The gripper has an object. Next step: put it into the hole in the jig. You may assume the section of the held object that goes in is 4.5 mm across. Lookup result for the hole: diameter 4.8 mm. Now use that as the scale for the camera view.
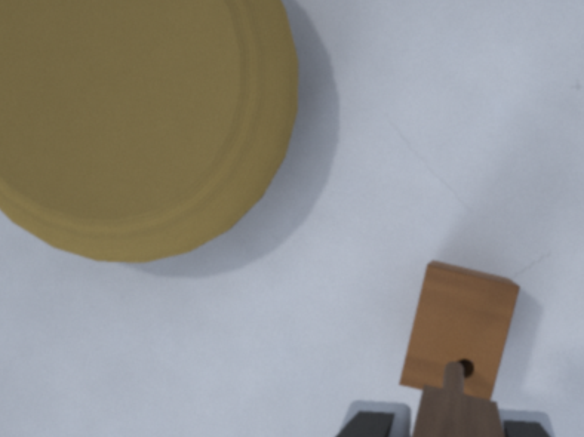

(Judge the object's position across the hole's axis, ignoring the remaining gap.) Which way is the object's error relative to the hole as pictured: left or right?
Left
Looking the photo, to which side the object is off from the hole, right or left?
Left
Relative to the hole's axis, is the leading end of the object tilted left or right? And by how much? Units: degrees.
0°
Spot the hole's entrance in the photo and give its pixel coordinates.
[464, 368]
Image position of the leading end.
[453, 370]
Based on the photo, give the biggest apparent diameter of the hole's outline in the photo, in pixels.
19
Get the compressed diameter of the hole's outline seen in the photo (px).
19
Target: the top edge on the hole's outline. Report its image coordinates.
[464, 359]
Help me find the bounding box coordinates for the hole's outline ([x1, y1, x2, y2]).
[455, 359, 474, 378]
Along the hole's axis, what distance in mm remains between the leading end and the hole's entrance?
Can't tell exactly when looking along the axis: about 3 to 18 mm. A side view would help.
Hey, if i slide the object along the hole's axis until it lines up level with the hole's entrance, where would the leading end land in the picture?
[454, 364]
